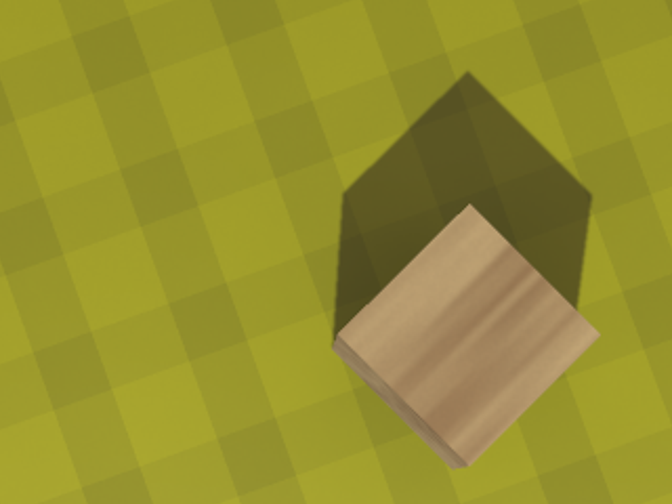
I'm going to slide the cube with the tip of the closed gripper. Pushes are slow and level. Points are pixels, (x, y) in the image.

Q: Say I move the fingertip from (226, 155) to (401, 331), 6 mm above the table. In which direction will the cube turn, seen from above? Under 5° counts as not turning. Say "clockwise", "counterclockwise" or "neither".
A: counterclockwise
